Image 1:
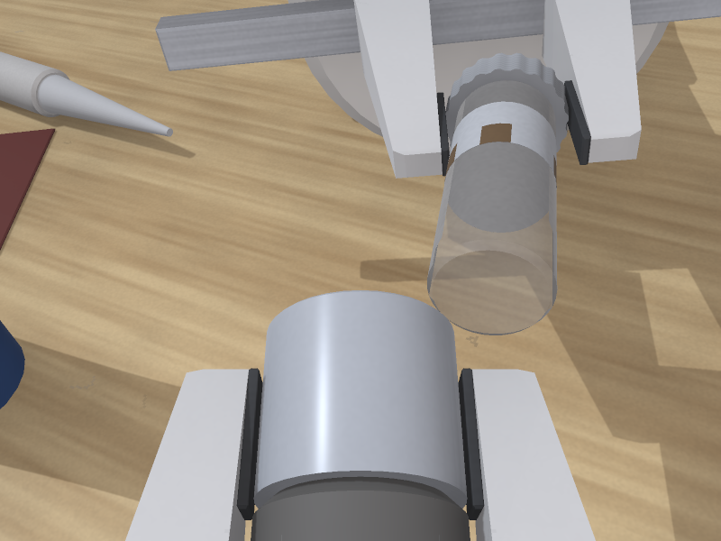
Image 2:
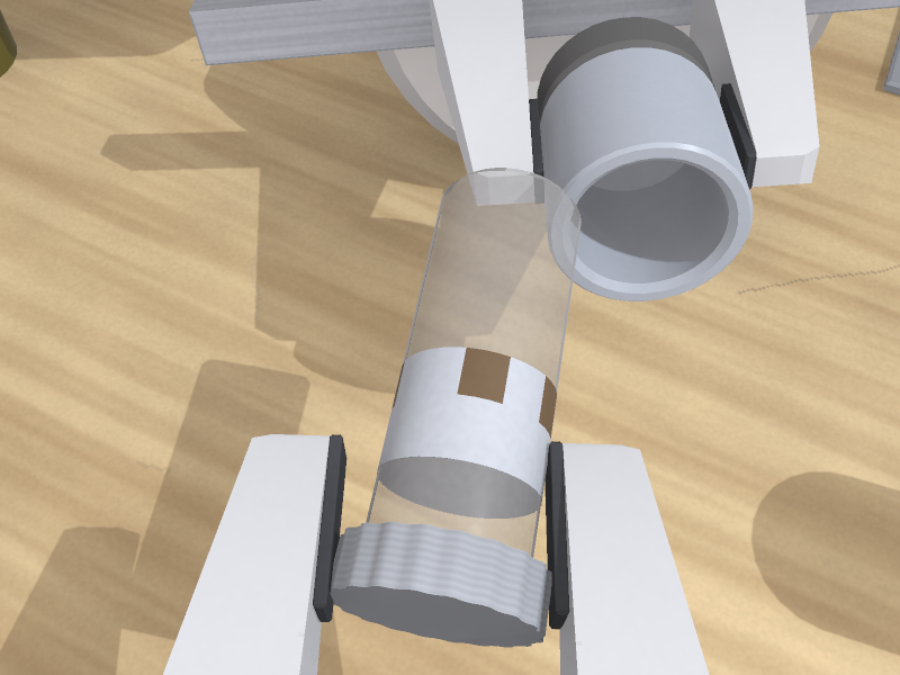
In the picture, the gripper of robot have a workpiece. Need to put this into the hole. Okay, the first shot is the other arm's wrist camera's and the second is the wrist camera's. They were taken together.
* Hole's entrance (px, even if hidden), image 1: (360, 336)
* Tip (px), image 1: (490, 295)
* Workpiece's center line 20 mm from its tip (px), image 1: (499, 193)
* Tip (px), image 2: (511, 209)
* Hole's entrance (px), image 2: (649, 230)
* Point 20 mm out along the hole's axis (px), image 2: (676, 364)
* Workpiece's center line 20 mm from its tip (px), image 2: (479, 377)
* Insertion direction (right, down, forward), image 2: [0.02, -0.72, 0.70]
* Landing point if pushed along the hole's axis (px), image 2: (511, 196)
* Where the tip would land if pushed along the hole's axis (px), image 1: (492, 312)
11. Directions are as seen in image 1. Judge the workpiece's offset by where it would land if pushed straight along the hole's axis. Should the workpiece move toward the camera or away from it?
away
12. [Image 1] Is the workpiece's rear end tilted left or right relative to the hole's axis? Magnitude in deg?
9° right
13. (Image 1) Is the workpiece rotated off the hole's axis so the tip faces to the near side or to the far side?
Near side
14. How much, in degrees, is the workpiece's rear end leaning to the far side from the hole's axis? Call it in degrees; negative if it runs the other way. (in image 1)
16
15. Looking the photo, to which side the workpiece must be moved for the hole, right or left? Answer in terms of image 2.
Right
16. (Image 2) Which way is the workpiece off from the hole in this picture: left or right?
left
